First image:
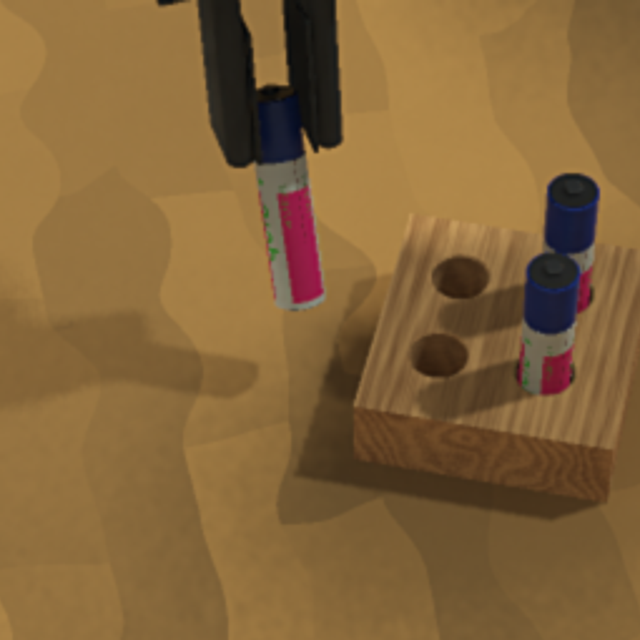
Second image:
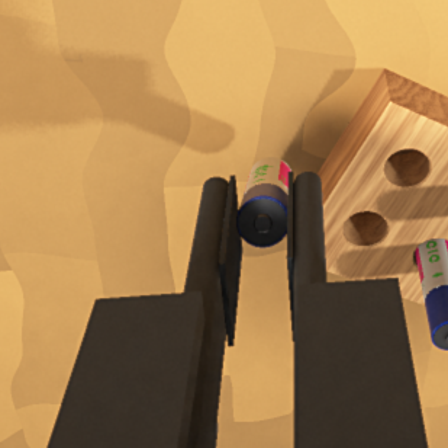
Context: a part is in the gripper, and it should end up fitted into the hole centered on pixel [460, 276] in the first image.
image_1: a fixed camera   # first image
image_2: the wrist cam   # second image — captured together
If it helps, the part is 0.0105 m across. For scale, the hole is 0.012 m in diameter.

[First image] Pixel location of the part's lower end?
[300, 301]
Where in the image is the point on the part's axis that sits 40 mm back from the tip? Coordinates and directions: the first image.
[273, 112]
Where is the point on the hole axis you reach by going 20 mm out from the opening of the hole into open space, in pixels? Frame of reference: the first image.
[462, 207]
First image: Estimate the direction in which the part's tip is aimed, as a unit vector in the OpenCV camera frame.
[0.13, 0.84, 0.54]
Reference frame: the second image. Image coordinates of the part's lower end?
[271, 177]
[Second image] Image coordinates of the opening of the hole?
[407, 169]
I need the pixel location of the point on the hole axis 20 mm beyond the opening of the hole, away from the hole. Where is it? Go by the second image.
[417, 219]
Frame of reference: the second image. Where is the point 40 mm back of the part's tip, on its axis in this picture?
[263, 217]
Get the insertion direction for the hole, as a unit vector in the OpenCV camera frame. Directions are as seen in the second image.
[-0.12, -0.53, 0.84]
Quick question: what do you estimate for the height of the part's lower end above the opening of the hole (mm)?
2.2 mm
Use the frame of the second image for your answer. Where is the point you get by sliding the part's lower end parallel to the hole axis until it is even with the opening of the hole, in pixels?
[271, 172]
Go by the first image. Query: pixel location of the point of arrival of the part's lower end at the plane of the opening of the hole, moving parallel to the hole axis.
[300, 308]
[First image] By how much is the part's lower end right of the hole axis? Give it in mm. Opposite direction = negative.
-33.0
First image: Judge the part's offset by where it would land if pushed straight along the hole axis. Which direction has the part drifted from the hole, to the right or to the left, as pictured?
It has drifted to the left.
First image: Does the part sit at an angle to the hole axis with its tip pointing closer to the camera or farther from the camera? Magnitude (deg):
Closer, 24 degrees
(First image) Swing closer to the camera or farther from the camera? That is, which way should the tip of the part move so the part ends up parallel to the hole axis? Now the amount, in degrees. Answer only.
Farther, 24 degrees
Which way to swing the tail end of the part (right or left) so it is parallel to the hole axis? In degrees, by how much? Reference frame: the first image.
Right, 7 degrees
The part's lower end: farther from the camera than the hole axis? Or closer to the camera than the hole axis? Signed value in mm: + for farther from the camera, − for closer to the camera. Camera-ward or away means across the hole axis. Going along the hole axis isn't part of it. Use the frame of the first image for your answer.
-8.8
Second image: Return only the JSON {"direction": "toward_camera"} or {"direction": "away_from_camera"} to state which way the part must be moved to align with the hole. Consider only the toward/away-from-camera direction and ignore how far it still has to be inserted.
{"direction": "away_from_camera"}
